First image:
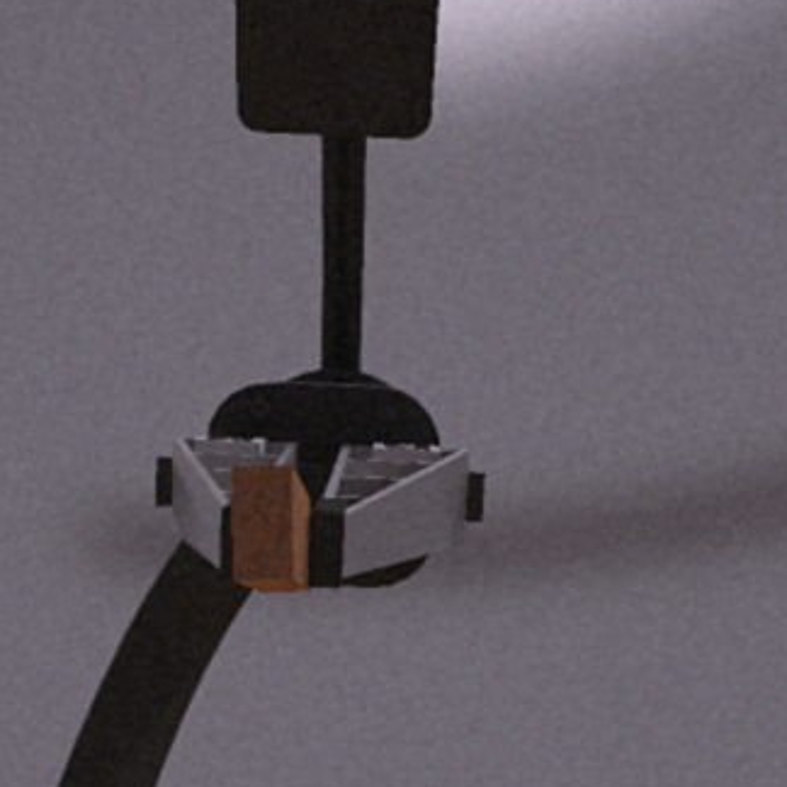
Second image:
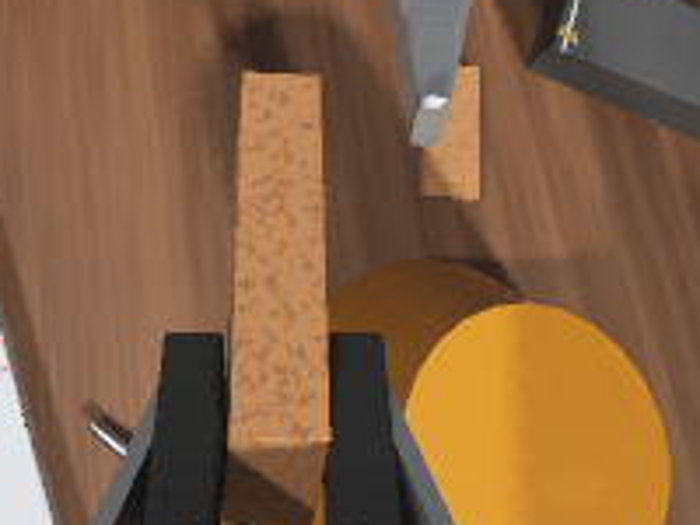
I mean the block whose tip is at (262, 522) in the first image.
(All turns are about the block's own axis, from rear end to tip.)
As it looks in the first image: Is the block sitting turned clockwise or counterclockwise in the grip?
Counterclockwise

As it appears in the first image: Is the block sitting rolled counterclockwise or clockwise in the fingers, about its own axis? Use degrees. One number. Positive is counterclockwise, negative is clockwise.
4

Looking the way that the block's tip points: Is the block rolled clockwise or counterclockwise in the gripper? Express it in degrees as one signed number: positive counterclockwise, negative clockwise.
-4

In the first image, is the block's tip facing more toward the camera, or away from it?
Toward
